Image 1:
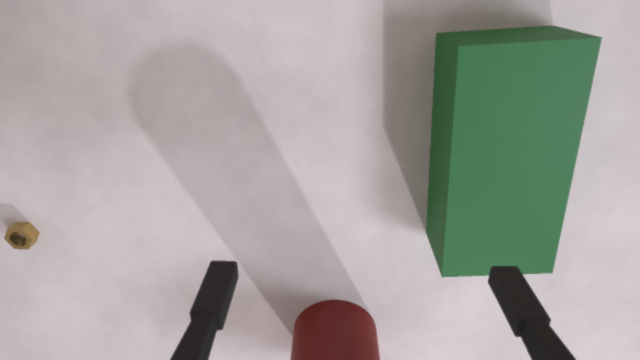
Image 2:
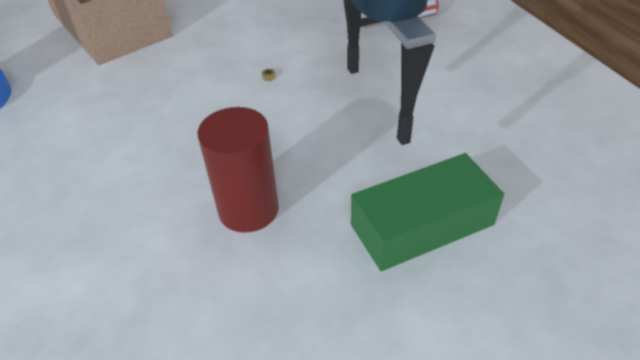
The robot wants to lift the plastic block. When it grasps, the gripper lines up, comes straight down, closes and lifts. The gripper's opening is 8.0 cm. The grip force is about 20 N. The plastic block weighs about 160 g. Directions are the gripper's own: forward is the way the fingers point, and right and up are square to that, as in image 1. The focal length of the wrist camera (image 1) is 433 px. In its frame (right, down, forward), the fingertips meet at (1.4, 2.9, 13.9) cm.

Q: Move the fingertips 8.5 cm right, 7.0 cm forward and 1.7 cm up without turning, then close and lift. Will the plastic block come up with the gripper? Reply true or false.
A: false

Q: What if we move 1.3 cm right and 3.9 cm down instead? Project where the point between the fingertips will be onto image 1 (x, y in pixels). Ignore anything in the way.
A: (393, 359)

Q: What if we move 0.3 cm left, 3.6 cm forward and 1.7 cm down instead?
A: (347, 249)

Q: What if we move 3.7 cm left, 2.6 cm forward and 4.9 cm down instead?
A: (266, 323)

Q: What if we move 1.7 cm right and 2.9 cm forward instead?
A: (403, 224)

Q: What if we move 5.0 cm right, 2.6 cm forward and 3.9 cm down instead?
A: (475, 310)

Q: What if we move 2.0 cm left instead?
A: (300, 270)
